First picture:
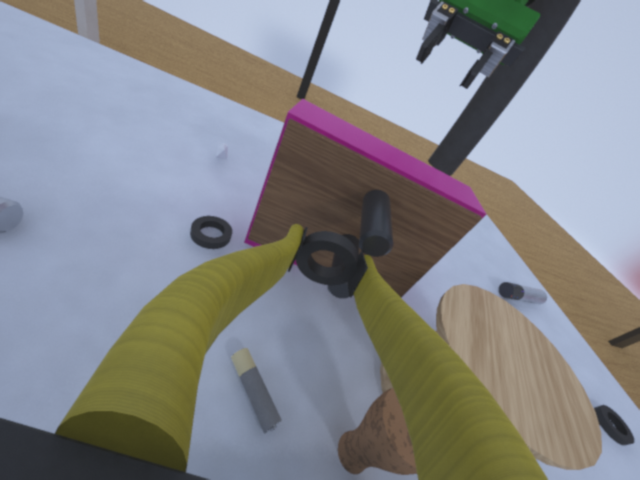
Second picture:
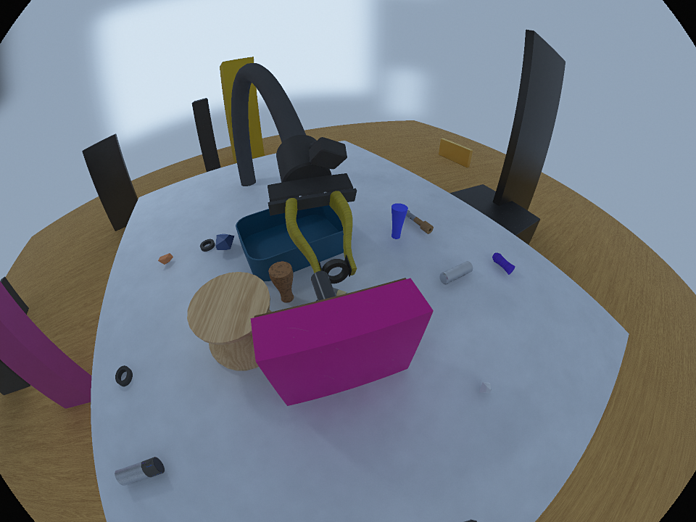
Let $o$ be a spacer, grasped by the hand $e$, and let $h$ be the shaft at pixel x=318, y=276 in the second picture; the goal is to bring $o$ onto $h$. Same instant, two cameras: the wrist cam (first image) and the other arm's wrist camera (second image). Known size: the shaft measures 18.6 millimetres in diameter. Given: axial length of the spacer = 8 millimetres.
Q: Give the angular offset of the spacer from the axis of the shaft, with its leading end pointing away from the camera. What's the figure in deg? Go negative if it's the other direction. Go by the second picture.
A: -3
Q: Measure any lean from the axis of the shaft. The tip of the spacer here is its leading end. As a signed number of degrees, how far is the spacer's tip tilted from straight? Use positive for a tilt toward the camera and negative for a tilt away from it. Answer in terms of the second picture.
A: +3°
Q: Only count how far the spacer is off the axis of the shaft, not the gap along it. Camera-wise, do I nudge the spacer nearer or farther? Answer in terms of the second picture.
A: nearer
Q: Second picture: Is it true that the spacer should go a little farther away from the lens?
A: No
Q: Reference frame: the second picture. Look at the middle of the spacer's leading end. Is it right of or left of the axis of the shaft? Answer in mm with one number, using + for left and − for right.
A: -19
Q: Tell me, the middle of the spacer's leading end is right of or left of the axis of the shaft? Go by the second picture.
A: right
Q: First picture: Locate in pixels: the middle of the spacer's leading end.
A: (328, 254)
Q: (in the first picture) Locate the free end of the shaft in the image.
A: (375, 246)
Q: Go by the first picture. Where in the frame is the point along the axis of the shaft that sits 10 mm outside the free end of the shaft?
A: (375, 258)
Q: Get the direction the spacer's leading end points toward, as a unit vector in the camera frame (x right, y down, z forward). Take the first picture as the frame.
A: [0.17, -0.61, 0.77]
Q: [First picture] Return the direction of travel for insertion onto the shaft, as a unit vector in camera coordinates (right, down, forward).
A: [0.15, -0.59, 0.80]
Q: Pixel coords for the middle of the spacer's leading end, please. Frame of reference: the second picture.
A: (336, 273)
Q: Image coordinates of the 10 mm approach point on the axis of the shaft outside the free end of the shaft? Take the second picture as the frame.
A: (316, 270)
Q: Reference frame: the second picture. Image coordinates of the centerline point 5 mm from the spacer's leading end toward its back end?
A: (335, 270)
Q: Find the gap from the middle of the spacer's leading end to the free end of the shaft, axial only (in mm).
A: 9
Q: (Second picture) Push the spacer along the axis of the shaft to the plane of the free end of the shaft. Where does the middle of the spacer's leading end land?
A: (338, 278)
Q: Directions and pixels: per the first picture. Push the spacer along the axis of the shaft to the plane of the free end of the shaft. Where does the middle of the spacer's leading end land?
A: (330, 244)
